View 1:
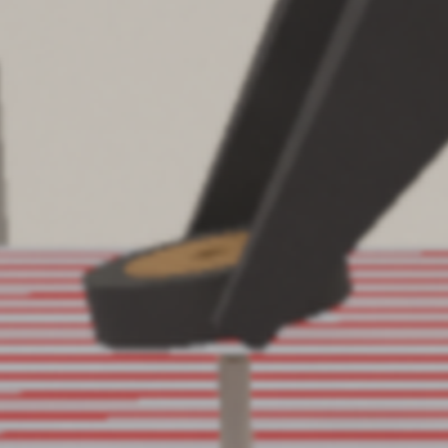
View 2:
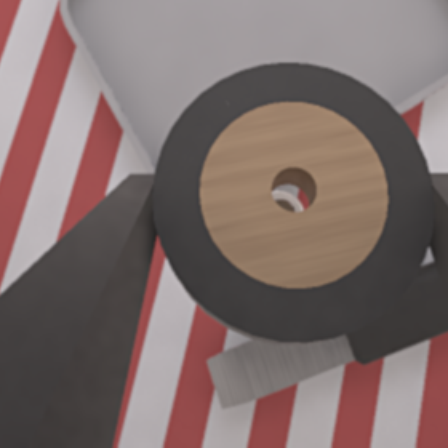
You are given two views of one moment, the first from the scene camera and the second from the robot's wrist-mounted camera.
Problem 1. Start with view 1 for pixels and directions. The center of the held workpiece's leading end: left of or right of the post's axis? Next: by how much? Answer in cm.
left, 0.14 cm
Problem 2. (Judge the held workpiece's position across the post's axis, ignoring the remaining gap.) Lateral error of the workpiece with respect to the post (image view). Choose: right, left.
Left
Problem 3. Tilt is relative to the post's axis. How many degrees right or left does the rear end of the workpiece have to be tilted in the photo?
9.8° right.
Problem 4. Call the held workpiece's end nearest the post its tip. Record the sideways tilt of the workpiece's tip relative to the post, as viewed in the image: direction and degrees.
Right, 9.8°
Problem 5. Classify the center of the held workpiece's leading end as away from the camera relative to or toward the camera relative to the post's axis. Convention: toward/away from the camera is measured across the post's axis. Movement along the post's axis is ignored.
away
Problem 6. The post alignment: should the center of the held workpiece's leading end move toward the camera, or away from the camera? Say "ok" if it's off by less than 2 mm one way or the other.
ok
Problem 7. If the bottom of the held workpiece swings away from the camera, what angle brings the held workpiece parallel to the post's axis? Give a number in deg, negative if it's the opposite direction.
+1.2
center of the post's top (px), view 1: [233, 356]
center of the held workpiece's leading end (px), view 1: [225, 317]
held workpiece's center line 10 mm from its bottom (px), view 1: [214, 267]
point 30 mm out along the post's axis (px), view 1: [228, 205]
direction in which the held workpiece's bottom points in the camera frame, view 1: [0.17, 0.92, 0.34]
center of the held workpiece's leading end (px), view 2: [288, 205]
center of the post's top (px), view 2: [280, 213]
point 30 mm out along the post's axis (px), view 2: [286, 204]
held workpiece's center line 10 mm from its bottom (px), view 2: [292, 193]
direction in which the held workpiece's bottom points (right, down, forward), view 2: [-0.04, 0.43, 0.90]
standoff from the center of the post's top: 0.77 cm
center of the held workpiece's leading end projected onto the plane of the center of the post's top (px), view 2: [286, 207]
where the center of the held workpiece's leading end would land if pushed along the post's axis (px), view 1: [226, 355]
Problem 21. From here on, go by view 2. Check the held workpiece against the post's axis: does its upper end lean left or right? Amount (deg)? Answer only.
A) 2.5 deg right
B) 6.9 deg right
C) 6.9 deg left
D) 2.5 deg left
A
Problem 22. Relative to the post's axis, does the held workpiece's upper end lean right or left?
right
